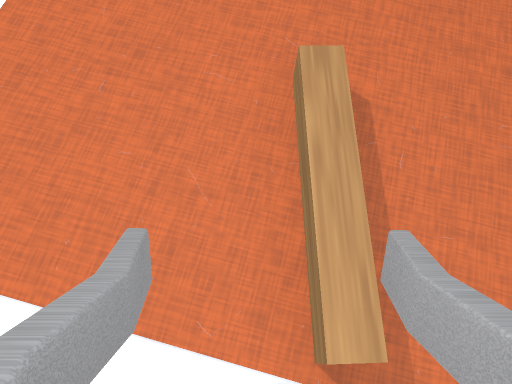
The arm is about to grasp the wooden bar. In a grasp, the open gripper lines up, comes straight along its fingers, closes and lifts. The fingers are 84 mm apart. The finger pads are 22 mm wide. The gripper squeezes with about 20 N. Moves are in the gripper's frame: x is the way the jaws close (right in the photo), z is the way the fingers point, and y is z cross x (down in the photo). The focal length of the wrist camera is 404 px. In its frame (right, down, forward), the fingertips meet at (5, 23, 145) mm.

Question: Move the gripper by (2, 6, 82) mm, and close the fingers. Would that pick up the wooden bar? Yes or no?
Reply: No
